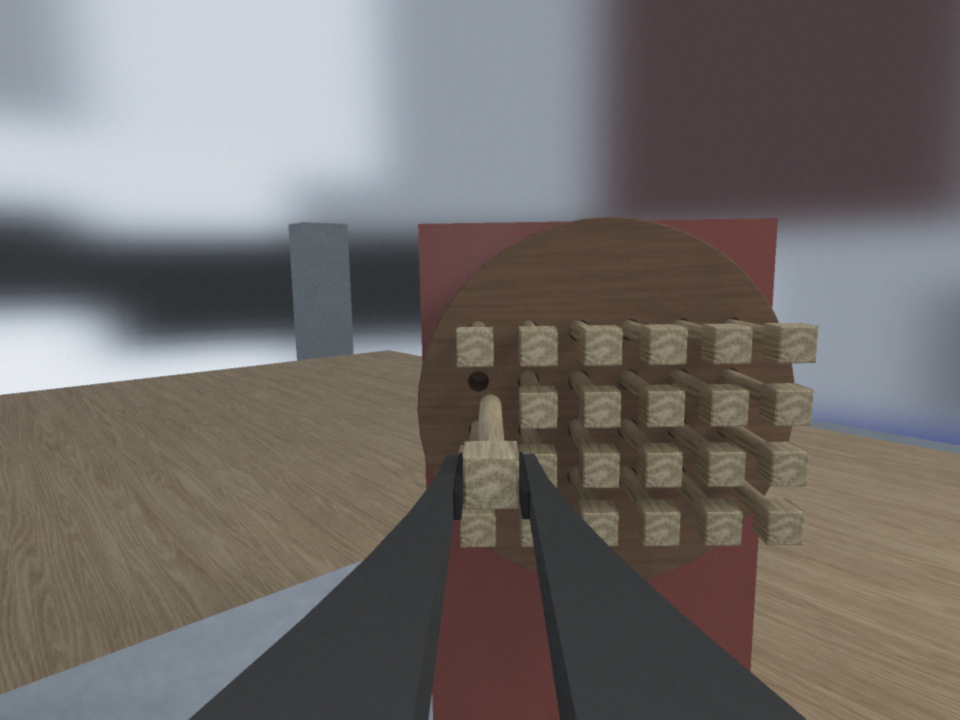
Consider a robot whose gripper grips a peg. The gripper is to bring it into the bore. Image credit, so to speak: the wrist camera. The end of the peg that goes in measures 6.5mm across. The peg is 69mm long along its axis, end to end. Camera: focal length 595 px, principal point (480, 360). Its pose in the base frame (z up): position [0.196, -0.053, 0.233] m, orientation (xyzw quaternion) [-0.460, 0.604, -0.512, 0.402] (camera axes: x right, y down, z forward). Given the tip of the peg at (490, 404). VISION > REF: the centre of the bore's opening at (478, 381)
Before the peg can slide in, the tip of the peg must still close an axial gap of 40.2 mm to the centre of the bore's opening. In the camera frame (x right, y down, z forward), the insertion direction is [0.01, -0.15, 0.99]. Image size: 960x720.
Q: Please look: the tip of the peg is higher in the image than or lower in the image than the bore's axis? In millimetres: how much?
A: 1 mm higher
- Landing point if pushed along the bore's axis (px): (490, 380)

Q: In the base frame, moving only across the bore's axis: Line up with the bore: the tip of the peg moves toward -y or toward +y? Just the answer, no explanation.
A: +y

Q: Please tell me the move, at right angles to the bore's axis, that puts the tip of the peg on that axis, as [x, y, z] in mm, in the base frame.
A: [1.2, 4.2, -0.5]
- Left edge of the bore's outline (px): (468, 381)

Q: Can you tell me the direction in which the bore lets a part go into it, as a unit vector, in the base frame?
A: [0.96, -0.27, 0.00]

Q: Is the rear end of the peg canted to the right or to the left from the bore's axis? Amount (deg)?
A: 0°

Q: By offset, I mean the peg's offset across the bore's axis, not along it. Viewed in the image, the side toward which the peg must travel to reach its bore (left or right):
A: Left

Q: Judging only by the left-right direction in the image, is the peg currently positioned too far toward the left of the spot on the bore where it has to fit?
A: No

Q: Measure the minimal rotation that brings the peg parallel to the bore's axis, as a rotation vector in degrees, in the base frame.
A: [0, 0, 0]
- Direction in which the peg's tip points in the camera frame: [0.02, -0.15, 0.99]
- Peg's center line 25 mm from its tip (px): (490, 425)
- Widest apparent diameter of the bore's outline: 21 px
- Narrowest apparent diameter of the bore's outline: 20 px
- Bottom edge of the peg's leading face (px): (490, 412)

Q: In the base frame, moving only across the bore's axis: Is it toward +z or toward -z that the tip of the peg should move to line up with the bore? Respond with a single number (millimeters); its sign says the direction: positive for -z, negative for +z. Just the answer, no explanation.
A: 0
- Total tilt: 0°
